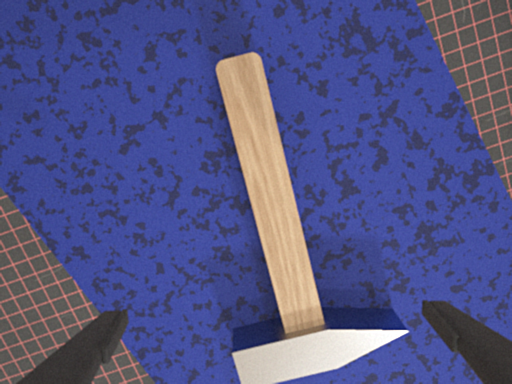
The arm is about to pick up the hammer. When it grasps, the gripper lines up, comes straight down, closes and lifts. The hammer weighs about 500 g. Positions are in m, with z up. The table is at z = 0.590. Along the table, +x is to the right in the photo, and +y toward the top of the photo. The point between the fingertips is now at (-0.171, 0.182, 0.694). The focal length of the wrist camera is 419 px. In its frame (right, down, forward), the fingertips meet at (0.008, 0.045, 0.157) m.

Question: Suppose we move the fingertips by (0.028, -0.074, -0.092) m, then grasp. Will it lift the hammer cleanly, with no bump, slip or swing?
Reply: No

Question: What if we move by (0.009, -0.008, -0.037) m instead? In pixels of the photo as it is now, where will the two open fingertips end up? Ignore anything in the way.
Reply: (170, 288) and (405, 281)

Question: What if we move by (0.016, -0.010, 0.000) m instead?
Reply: (171, 338) and (459, 329)

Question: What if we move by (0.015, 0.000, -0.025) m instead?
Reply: (179, 284) and (432, 277)

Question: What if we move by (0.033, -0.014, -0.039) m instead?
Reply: (224, 298) and (453, 292)
